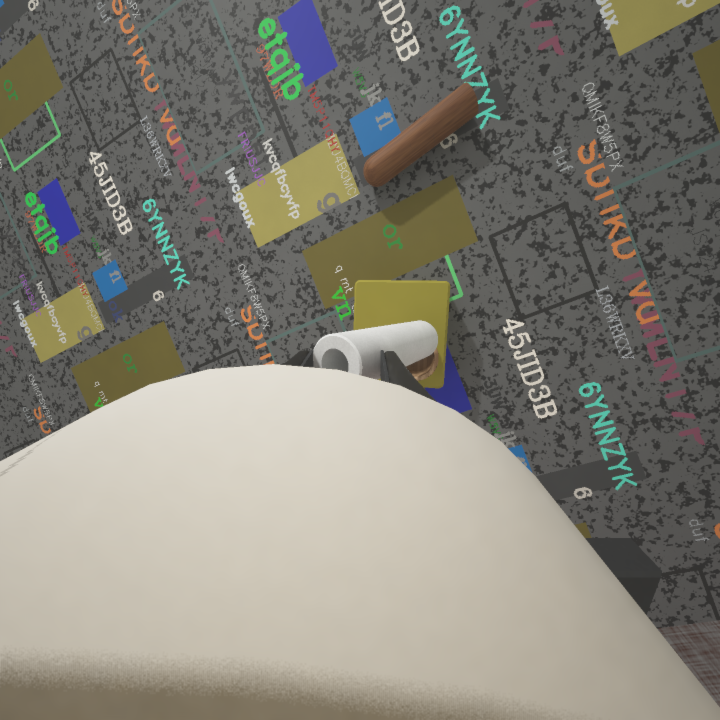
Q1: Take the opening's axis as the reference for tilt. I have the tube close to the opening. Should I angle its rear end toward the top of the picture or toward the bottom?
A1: Top

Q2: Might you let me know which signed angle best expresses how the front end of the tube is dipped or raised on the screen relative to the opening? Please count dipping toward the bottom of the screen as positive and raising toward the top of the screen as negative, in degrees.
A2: -3°

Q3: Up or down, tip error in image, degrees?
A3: Up 3°

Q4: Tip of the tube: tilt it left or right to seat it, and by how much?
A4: Left by 19°

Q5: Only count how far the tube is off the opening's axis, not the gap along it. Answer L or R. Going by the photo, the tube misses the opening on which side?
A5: R

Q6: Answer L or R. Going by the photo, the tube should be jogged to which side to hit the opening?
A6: L

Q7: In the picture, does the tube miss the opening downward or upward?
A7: It misses upward in the picture.

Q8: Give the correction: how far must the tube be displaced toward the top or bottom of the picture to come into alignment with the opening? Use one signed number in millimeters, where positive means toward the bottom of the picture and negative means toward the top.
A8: +15 mm

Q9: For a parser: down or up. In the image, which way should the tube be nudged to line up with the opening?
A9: down
